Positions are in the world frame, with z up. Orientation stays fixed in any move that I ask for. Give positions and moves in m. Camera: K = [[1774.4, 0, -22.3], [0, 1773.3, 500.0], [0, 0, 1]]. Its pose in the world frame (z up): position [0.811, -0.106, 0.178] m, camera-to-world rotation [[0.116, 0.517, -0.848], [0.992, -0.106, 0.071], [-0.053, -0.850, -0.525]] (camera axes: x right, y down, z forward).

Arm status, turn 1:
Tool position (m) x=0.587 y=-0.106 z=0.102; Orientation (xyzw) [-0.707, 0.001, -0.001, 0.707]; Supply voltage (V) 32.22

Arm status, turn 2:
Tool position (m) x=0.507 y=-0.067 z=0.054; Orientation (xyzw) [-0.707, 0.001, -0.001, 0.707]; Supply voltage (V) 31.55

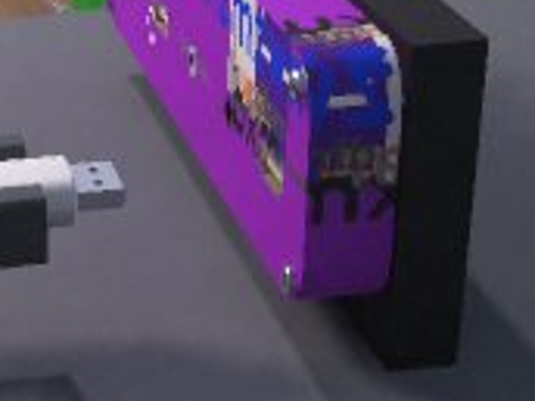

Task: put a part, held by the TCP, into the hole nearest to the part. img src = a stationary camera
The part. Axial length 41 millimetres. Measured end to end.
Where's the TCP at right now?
x=0.507 y=-0.067 z=0.054
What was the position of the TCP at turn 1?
x=0.587 y=-0.106 z=0.102
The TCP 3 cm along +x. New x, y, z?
x=0.537 y=-0.067 z=0.054
